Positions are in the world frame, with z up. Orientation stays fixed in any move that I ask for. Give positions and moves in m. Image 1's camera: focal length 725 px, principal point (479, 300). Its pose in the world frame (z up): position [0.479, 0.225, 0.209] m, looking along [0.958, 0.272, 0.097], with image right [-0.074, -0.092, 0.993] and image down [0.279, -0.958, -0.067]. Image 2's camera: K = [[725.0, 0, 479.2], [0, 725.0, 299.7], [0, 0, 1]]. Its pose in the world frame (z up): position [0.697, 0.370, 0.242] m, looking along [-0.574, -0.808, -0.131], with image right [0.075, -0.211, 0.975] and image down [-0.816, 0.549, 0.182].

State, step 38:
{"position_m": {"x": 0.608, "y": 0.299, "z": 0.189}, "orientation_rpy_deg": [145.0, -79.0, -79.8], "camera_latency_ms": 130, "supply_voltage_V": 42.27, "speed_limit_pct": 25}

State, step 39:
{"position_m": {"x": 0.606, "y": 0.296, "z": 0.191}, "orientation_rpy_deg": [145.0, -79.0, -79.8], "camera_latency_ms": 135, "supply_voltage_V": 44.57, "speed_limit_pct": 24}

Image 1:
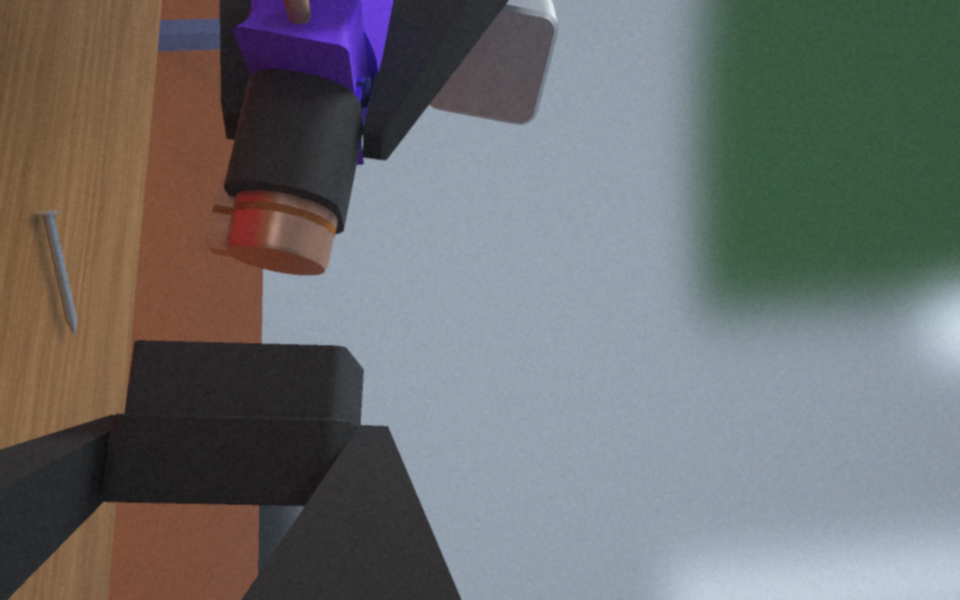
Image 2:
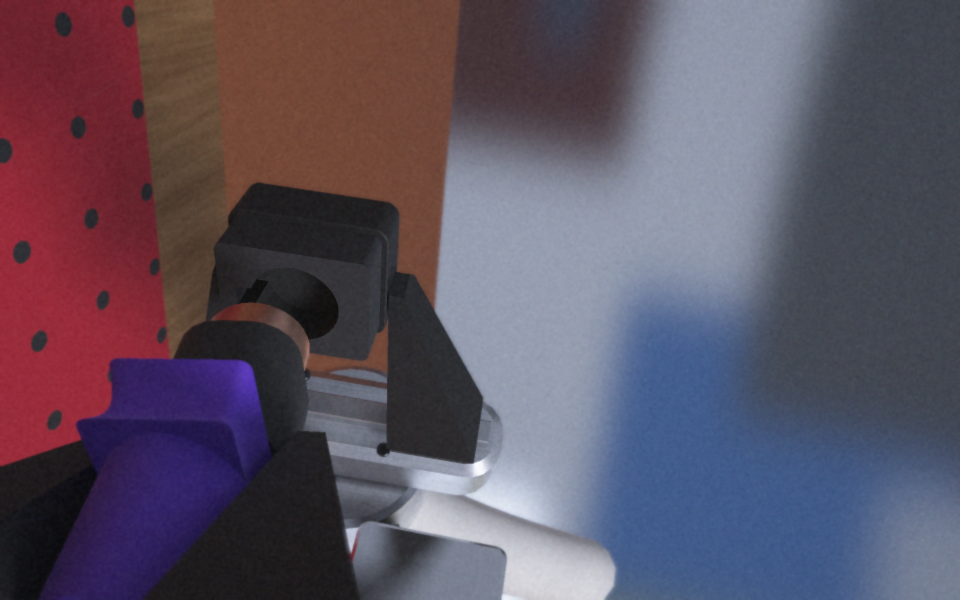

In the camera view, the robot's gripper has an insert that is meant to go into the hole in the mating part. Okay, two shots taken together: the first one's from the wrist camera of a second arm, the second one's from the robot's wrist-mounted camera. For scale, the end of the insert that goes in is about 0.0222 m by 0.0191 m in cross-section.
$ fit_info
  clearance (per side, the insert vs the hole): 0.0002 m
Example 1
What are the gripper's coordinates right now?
{"x": 0.606, "y": 0.296, "z": 0.191}
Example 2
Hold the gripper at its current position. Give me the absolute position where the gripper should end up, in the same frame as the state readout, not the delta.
{"x": 0.606, "y": 0.296, "z": 0.191}
